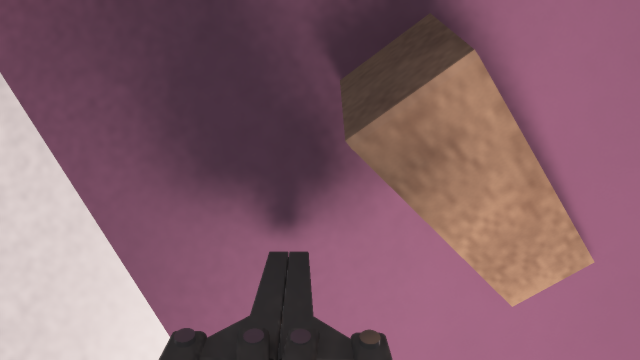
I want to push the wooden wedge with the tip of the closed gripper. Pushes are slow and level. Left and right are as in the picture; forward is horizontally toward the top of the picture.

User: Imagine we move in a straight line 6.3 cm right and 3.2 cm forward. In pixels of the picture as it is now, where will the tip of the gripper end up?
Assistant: [524, 181]

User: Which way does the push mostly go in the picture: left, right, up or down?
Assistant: right

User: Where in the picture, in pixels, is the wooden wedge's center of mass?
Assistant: [462, 162]

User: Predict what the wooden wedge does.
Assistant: It slides, and turns counterclockwise by about 40° (seen from above).
